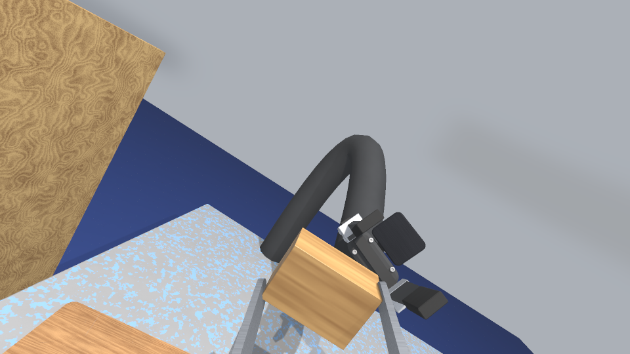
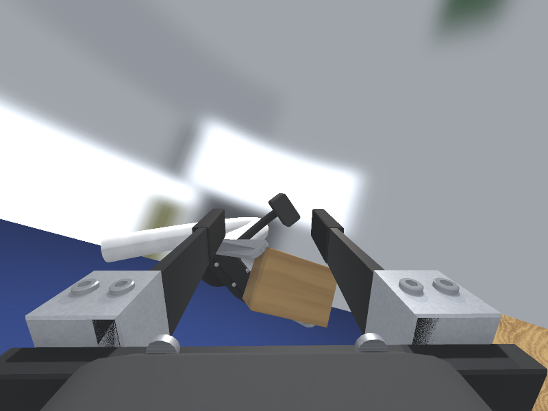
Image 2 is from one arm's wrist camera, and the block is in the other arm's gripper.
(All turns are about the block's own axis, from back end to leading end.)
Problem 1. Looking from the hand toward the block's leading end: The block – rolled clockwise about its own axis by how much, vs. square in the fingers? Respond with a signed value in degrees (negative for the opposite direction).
31
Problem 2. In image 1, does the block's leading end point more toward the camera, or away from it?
away
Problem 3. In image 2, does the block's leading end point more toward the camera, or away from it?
toward
